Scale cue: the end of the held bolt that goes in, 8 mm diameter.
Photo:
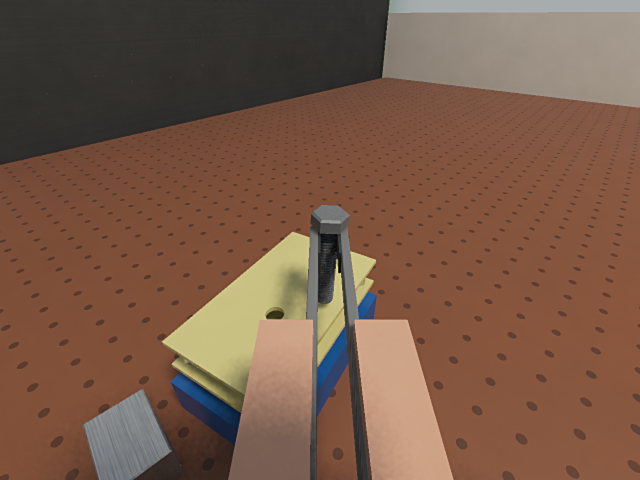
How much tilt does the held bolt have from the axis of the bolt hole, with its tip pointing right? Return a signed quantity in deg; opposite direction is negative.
-3
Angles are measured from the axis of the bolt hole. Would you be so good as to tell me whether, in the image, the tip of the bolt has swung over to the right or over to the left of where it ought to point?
It has swung 3° over to the left.
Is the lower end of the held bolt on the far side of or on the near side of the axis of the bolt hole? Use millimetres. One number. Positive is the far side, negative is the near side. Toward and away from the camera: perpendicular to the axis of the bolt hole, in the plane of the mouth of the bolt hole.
+3
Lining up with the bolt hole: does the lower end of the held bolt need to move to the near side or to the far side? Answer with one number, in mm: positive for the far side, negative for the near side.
-3
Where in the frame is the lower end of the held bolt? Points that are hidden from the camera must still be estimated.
(324, 298)
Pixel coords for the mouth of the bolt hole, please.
(274, 314)
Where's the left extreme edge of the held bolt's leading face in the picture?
(315, 298)
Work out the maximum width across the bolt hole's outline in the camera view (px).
19
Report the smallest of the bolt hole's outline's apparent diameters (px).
14
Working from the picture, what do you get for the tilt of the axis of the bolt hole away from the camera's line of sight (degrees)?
43
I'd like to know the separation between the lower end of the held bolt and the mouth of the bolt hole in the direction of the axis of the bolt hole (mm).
5
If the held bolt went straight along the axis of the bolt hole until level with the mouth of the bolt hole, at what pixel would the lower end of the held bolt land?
(324, 305)
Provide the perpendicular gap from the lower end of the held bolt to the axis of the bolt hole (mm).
22
